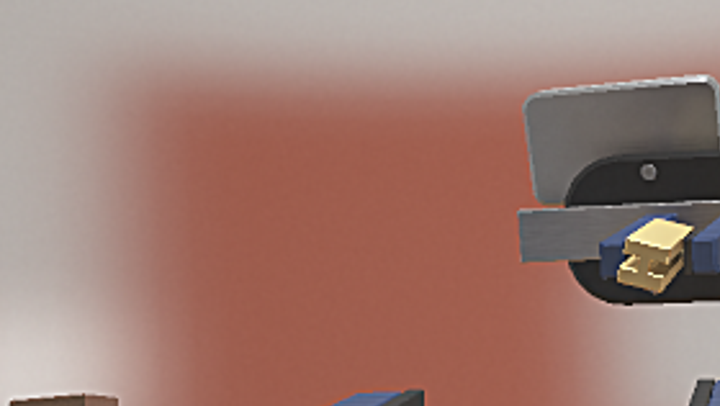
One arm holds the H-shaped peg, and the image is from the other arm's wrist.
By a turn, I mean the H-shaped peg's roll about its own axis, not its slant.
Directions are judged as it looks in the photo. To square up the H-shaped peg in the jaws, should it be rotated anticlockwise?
Yes

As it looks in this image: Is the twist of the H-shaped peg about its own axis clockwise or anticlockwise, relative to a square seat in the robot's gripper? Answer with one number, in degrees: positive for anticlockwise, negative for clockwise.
-17
